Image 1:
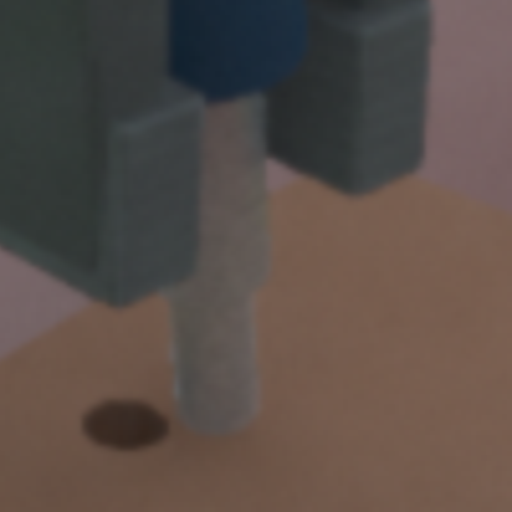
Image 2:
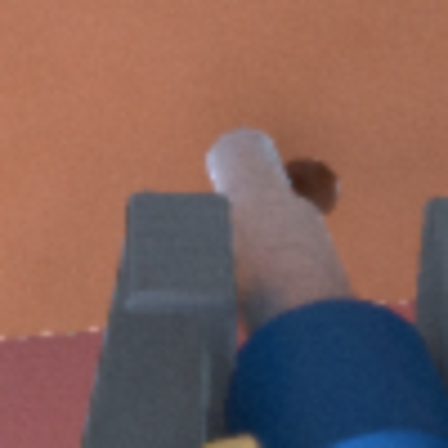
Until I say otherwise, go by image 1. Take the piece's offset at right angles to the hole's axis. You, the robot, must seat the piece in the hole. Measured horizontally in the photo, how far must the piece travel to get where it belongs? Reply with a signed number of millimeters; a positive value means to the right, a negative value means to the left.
-7.2 mm

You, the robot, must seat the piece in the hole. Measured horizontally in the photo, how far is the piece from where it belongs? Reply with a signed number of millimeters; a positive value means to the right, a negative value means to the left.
+7.2 mm

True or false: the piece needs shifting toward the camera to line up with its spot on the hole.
True

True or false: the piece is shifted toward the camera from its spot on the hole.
False

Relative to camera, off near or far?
Far

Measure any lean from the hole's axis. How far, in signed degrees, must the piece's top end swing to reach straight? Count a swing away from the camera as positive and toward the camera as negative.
+6°

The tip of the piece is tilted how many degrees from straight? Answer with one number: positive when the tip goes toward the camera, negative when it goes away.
-6°

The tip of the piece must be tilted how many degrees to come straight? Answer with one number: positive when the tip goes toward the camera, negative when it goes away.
+6°

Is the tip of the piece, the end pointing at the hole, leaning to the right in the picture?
Yes

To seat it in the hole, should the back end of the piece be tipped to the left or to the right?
right

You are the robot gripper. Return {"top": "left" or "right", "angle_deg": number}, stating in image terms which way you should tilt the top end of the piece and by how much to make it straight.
{"top": "right", "angle_deg": 6}
